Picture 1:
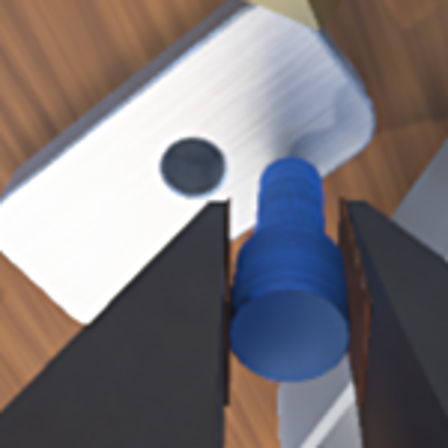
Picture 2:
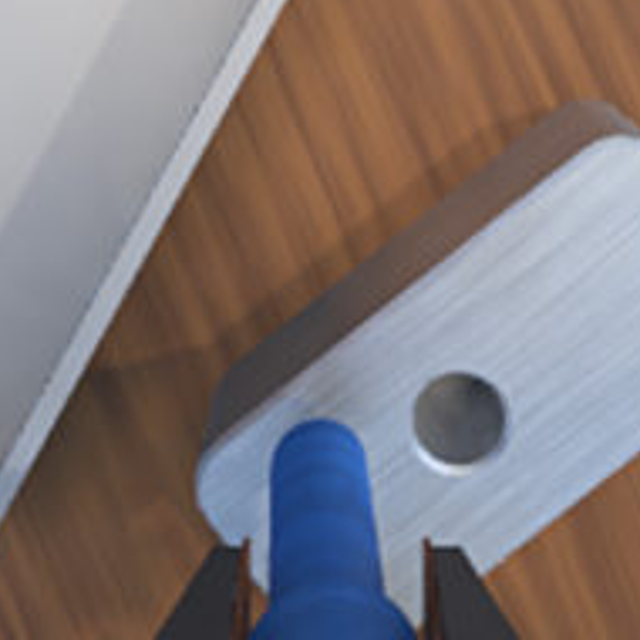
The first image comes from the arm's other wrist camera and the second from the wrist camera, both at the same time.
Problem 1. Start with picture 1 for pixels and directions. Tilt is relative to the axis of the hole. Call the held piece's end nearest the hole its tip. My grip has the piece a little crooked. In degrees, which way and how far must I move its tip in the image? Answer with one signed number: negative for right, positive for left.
3.5°

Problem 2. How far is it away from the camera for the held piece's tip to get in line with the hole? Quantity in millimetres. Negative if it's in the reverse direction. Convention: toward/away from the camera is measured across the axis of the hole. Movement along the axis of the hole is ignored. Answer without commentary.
0

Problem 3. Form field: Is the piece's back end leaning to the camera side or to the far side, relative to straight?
The back end leans 1.7° to the far side.

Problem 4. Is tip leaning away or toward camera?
toward

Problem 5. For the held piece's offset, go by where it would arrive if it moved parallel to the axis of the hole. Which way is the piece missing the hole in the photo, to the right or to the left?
It's missing it to the right.

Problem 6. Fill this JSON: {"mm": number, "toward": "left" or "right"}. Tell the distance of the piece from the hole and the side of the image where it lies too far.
{"mm": 17, "toward": "right"}
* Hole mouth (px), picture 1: [193, 168]
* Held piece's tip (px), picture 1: [290, 185]
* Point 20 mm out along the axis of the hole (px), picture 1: [187, 221]
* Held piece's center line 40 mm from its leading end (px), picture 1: [288, 329]
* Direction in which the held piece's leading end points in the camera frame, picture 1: [0.06, -0.48, 0.87]
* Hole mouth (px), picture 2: [459, 423]
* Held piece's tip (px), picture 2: [318, 467]
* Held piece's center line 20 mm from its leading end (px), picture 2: [327, 614]
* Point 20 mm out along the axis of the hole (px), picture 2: [486, 554]
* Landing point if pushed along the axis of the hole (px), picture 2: [319, 424]
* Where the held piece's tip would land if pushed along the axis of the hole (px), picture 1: [288, 167]

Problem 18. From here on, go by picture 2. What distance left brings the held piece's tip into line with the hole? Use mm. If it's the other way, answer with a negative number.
-17

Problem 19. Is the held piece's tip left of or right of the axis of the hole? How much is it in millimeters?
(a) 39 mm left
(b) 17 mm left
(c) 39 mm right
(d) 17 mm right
b
